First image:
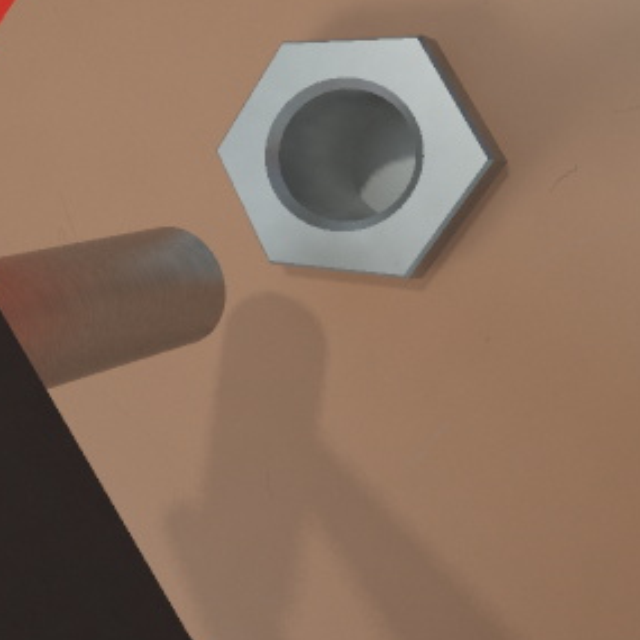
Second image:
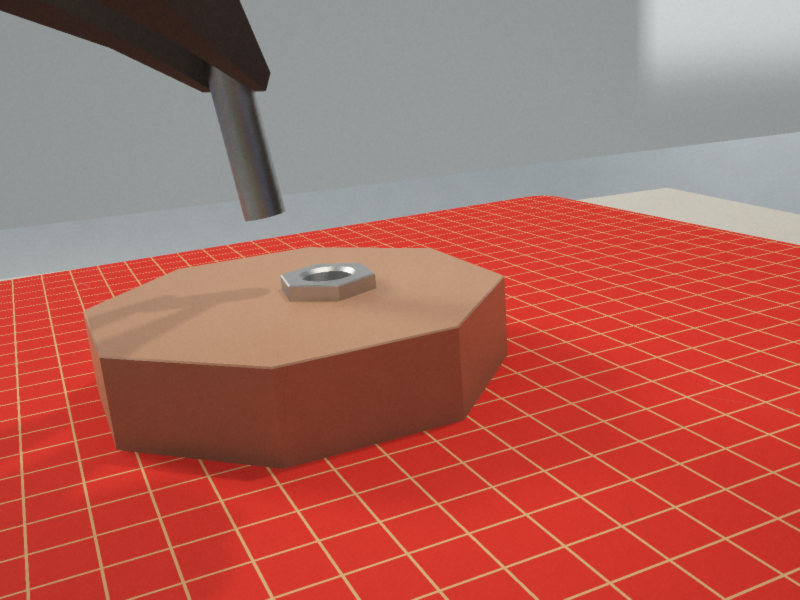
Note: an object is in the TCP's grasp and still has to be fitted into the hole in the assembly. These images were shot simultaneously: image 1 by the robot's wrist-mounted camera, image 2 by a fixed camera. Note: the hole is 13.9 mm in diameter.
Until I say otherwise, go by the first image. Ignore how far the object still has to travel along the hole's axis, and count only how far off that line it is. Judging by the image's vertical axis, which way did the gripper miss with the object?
Down
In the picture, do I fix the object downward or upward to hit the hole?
Fix it upward in the picture.
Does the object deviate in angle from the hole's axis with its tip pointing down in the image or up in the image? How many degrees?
7° up
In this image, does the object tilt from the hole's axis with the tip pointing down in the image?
no
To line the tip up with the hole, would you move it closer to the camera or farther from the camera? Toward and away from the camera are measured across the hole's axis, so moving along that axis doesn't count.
closer
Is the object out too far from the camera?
Yes
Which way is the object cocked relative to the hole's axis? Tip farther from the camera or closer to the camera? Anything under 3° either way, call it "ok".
closer
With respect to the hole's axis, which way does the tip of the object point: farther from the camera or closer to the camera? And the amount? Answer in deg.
5° closer
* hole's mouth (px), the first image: (340,154)
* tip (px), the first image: (172,285)
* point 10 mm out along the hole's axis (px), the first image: (298,148)
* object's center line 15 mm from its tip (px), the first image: (73,310)
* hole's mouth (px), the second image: (326,273)
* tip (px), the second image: (265,215)
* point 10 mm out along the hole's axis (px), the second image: (323,238)
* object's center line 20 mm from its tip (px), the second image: (246,145)
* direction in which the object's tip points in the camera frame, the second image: [0.21, 0.95, 0.24]
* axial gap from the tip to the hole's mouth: 16.9 mm
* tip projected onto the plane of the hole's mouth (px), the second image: (272,274)
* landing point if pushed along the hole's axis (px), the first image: (251,280)
